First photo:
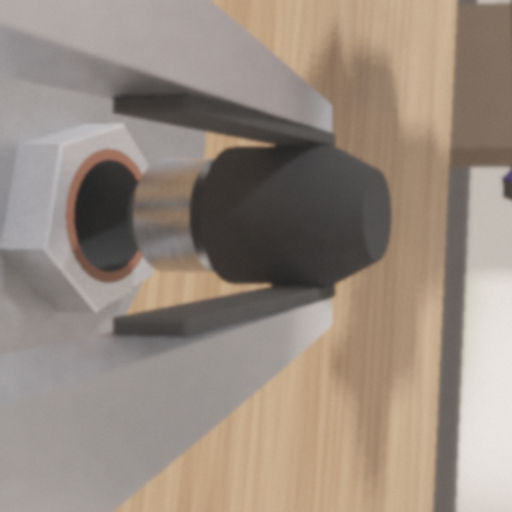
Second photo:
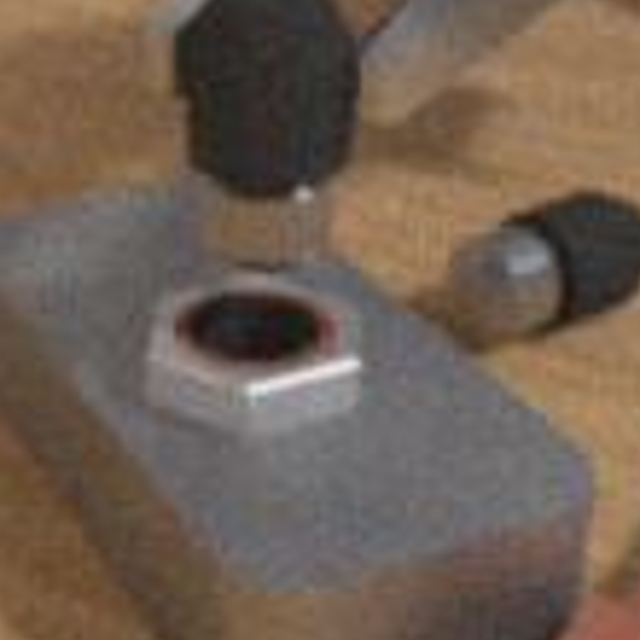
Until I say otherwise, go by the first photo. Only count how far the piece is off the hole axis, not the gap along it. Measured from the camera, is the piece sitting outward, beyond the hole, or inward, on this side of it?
Inward

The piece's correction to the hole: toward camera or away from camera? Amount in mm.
Away from camera, 3.9 mm.

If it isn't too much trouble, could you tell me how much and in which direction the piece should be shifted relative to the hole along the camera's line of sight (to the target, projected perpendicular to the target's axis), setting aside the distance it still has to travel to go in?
3.9 mm away from the camera
